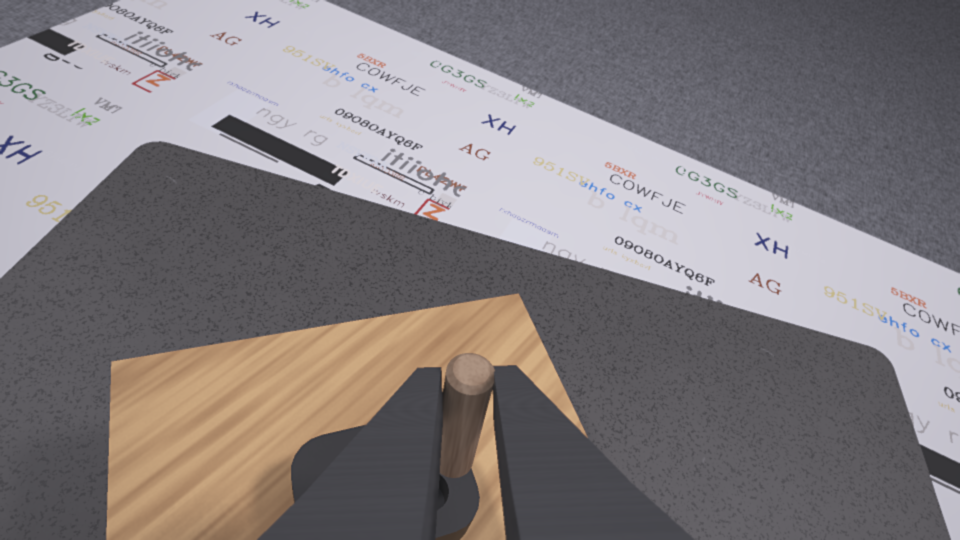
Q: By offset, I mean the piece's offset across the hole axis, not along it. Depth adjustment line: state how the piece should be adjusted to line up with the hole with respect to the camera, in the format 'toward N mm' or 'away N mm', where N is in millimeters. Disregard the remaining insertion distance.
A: toward 1.2 mm
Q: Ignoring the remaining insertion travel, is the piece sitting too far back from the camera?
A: Yes.
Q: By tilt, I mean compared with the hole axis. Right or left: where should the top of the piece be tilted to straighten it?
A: right
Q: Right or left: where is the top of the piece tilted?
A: left
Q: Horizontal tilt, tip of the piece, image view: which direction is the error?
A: Right
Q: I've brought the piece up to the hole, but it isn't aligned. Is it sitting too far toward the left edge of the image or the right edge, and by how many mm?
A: The right edge, 3.5 mm
